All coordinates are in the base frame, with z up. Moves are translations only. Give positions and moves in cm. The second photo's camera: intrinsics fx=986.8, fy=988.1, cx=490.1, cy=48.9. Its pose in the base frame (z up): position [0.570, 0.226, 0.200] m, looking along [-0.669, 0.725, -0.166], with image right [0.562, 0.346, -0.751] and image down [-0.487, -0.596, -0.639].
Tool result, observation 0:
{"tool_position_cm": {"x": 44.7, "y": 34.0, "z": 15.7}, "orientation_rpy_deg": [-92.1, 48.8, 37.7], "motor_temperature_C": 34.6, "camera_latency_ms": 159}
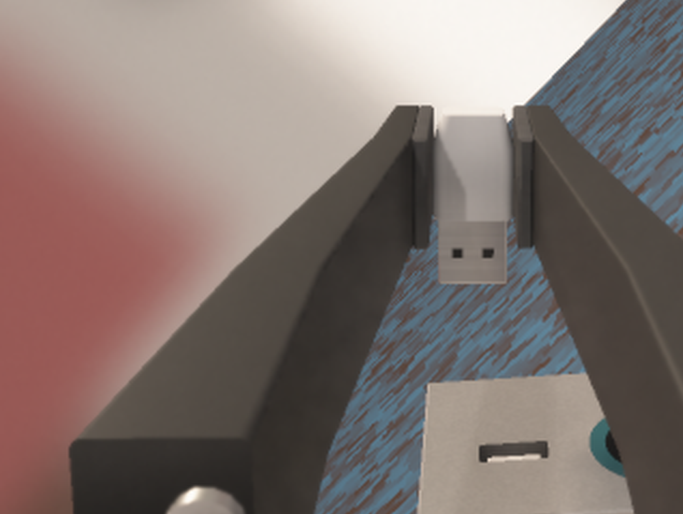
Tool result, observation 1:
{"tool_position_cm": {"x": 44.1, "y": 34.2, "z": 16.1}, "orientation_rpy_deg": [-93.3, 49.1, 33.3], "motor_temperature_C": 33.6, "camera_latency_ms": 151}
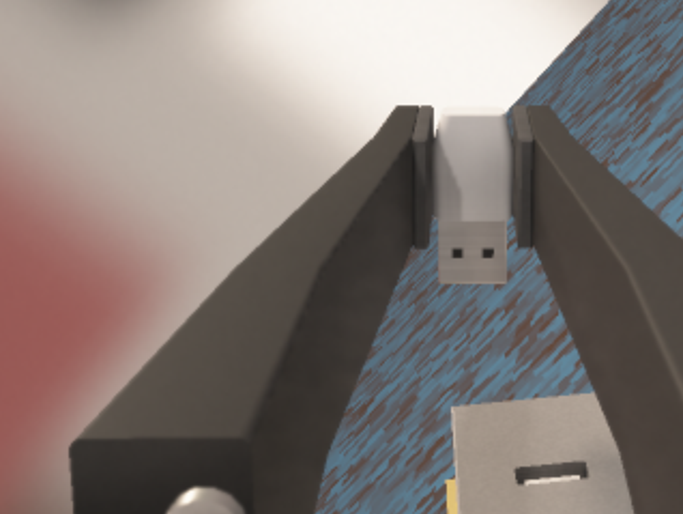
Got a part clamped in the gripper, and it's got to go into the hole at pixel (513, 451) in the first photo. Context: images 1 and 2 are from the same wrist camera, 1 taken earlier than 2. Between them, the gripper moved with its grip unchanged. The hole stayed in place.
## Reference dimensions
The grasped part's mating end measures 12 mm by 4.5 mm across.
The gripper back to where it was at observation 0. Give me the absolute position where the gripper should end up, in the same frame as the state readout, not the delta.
{"x": 44.7, "y": 34.0, "z": 15.7}
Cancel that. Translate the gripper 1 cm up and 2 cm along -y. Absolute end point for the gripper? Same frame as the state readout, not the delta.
{"x": 44.1, "y": 32.2, "z": 17.1}
